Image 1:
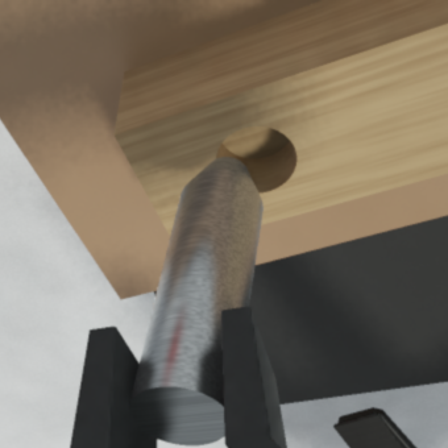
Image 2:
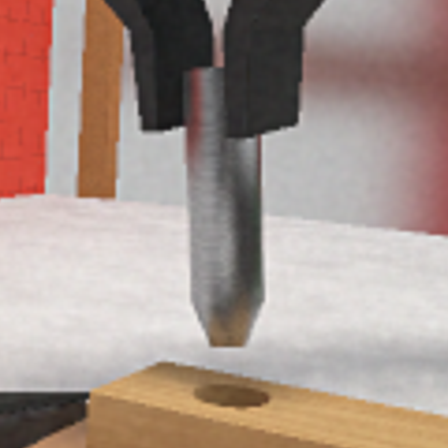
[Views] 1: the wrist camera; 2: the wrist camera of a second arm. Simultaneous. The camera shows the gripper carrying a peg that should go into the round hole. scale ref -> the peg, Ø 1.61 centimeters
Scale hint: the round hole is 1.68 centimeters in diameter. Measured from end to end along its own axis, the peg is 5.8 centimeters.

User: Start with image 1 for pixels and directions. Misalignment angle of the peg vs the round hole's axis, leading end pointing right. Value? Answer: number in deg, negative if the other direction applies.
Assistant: +7

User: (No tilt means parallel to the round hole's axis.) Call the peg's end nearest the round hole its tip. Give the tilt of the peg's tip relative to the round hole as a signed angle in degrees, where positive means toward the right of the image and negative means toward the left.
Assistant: +7°

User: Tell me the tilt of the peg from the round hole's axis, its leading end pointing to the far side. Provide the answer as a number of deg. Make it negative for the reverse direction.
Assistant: -1

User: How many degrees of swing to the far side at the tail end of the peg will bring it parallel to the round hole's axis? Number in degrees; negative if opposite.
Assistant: -1

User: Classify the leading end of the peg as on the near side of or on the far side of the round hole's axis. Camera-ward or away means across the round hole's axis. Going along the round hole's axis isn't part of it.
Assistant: near side

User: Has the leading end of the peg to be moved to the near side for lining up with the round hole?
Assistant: no
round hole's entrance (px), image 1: x=256, y=161
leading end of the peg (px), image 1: x=227, y=174
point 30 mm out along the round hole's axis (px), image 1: x=258, y=262
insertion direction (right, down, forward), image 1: [0.04, -0.79, 0.61]
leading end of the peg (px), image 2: x=228, y=344
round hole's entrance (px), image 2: x=231, y=395
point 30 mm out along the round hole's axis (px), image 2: x=242, y=255
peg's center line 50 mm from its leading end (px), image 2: x=221, y=111
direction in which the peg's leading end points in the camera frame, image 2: [0.04, 0.98, 0.17]
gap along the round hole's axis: 9.4 mm
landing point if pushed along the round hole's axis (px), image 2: x=225, y=386
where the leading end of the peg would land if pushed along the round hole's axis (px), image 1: x=228, y=144

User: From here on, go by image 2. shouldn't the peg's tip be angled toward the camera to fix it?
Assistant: no

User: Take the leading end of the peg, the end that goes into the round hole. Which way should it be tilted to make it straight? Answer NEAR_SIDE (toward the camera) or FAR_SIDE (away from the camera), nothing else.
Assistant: FAR_SIDE

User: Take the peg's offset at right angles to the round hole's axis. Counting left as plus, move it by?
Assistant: -1.5 mm
